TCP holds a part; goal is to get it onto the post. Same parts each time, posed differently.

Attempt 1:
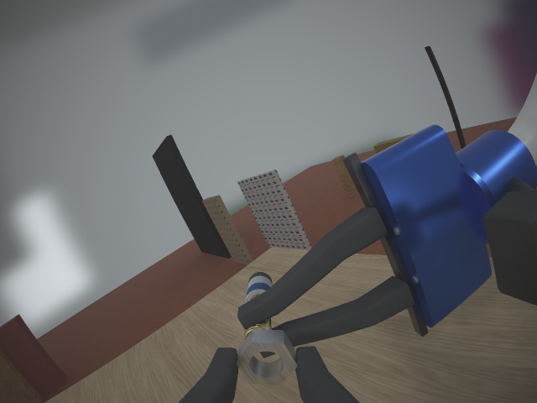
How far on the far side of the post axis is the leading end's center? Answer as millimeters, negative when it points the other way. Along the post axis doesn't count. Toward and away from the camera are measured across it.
-0.3
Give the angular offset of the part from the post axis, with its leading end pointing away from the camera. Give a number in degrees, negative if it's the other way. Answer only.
-1

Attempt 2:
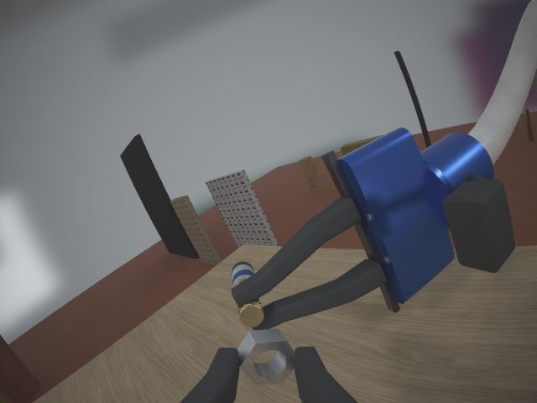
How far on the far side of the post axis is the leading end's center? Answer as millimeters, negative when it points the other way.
6.1

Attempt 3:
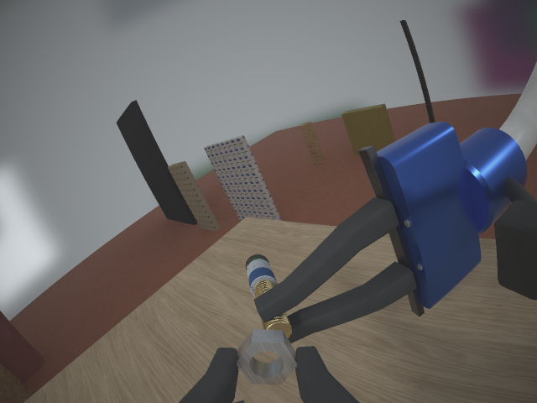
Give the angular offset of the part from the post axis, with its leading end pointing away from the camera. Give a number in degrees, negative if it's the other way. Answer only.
9

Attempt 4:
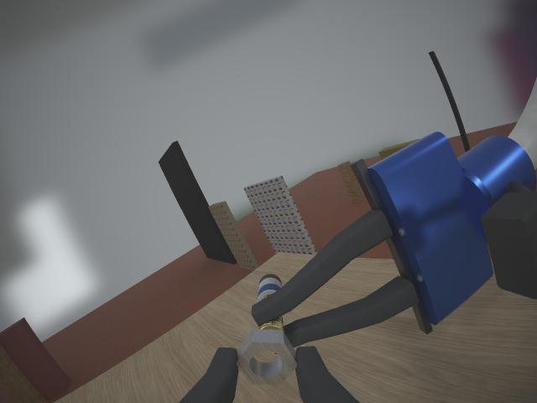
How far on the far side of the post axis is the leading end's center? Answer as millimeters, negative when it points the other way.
-1.5
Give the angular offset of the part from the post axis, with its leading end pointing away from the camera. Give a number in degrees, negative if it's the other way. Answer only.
-1

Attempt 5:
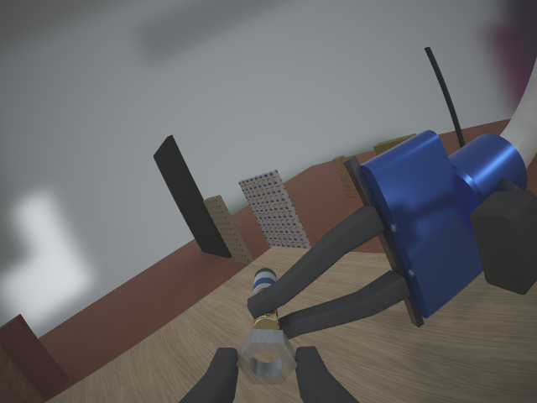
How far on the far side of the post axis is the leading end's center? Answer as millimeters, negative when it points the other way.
0.0
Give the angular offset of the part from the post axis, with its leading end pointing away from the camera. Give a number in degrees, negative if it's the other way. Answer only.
0

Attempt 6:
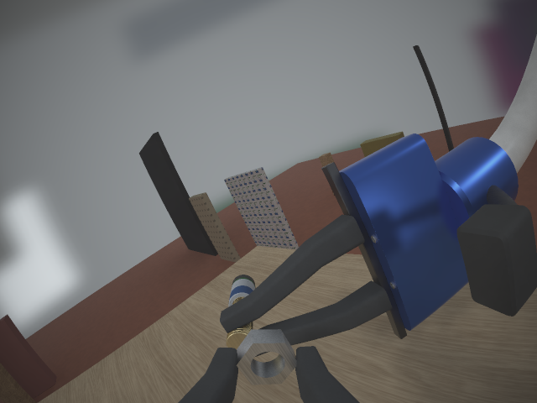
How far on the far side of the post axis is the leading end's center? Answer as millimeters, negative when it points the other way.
-6.0
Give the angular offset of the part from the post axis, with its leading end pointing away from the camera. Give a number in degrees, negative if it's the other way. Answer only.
-1
